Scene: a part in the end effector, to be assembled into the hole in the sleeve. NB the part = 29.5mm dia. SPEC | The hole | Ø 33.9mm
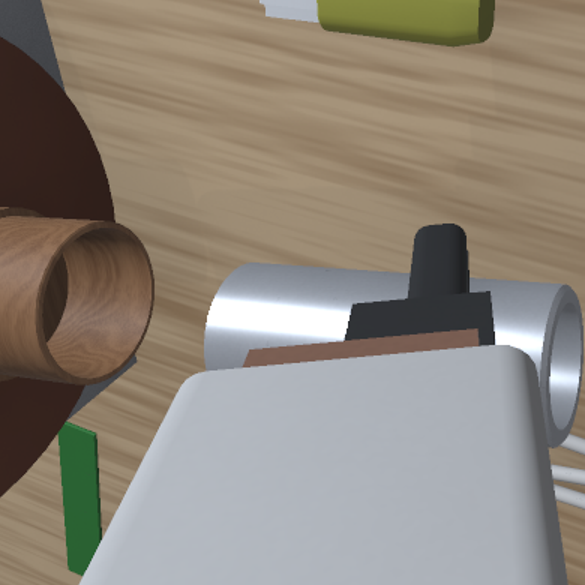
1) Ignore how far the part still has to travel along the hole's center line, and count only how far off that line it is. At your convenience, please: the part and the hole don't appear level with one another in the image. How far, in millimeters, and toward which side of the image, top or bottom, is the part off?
Toward the bottom, 3.4 mm

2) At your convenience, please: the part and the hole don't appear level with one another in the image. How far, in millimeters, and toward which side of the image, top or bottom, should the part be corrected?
Toward the top, 3.4 mm

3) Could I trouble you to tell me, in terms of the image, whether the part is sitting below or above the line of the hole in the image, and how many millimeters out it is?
Below, 3.4 mm
